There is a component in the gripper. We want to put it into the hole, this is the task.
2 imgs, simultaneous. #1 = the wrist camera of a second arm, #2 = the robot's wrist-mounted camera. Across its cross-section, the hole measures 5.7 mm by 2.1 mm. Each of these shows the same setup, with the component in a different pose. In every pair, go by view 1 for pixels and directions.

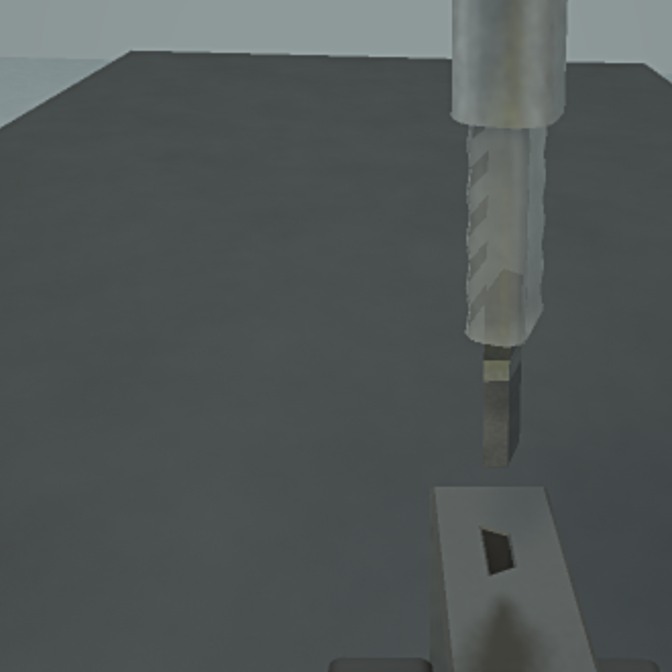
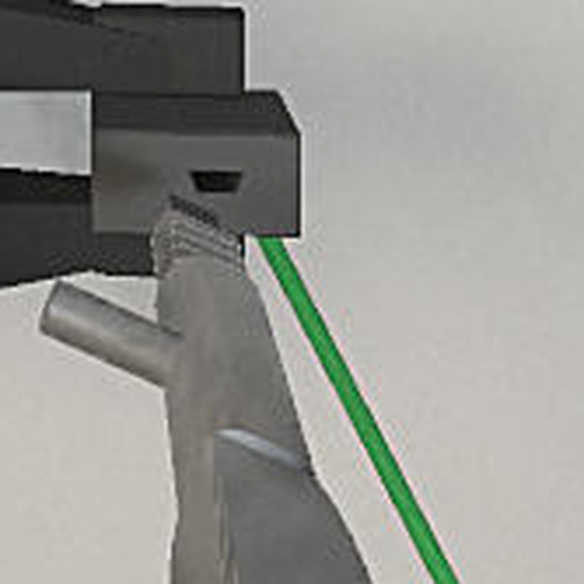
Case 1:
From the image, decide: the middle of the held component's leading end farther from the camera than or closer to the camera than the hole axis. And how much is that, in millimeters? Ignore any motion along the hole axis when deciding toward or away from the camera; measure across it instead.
Closer, 3.6 mm

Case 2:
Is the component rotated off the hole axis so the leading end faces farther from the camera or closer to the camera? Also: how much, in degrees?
0°

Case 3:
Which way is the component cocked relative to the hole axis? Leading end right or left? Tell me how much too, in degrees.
0°

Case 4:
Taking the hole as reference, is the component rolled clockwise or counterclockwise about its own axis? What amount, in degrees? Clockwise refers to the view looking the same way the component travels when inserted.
Clockwise, 23°

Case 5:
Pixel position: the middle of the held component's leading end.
(502, 452)

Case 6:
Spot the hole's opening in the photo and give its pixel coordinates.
(498, 549)

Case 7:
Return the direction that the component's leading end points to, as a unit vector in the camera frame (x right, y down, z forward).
[0.02, 0.98, 0.21]

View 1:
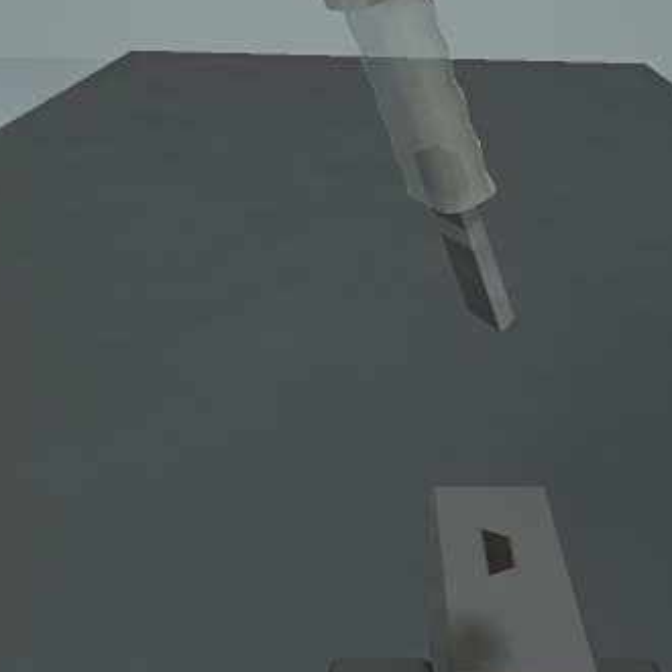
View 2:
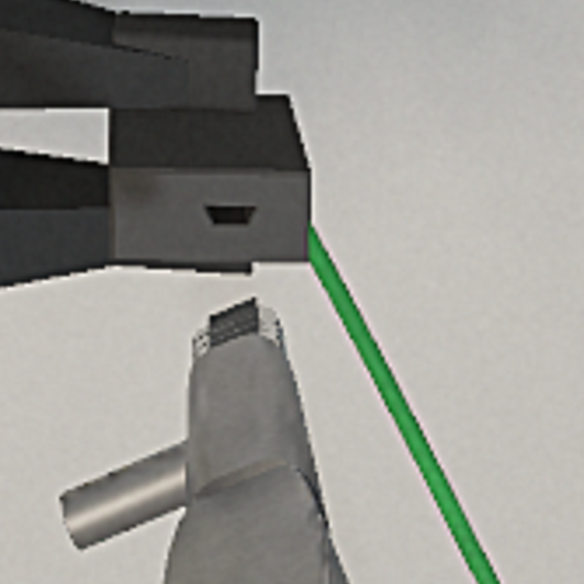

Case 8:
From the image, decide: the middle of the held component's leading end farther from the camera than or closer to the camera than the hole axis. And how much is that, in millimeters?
Closer, 1.5 mm

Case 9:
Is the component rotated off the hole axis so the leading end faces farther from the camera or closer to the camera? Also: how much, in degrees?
Farther, 6°

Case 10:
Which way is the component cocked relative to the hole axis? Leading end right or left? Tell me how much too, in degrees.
Right, 17°

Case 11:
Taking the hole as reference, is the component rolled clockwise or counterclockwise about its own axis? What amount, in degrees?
Counterclockwise, 24°

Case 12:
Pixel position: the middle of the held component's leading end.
(493, 316)

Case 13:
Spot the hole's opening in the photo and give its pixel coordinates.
(498, 549)

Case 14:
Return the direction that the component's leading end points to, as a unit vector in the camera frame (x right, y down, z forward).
[0.33, 0.91, 0.25]

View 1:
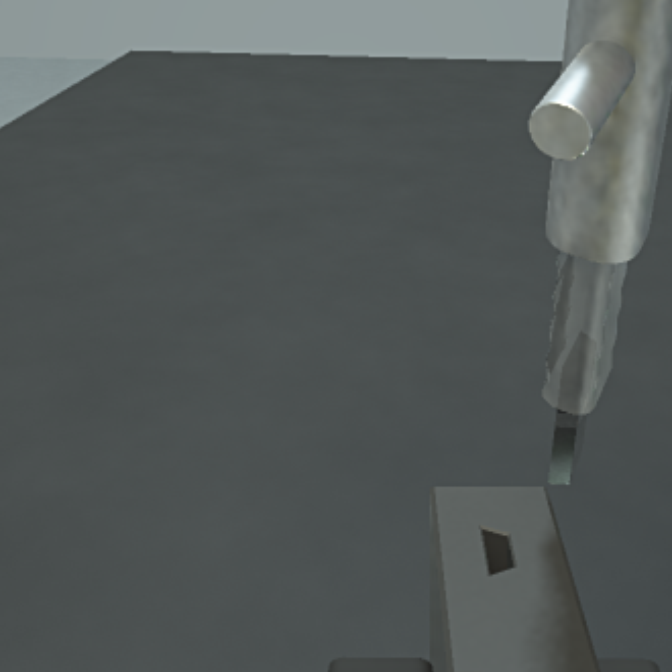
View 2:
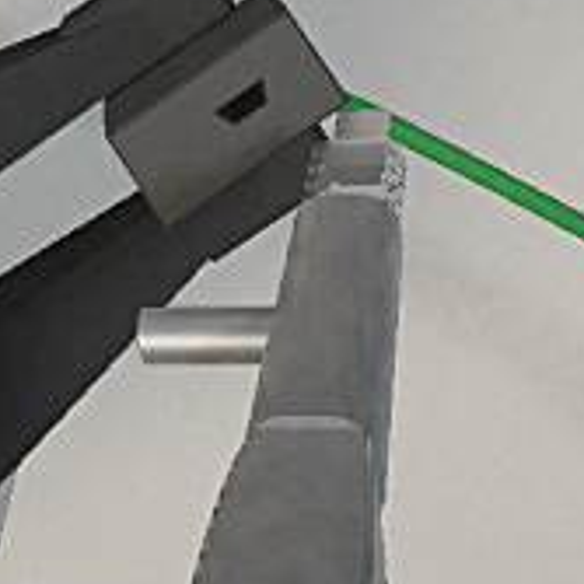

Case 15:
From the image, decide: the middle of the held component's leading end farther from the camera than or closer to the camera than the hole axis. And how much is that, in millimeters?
Farther, 10.2 mm

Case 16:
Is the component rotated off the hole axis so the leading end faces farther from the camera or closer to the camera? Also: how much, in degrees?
Farther, 15°

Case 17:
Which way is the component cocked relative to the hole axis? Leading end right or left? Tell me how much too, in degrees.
Left, 3°

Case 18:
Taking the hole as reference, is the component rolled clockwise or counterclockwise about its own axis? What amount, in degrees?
Clockwise, 28°

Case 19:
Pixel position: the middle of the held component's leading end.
(566, 467)

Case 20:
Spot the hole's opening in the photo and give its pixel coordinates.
(498, 549)

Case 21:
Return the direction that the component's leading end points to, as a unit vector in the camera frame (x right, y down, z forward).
[0.02, 0.89, 0.46]
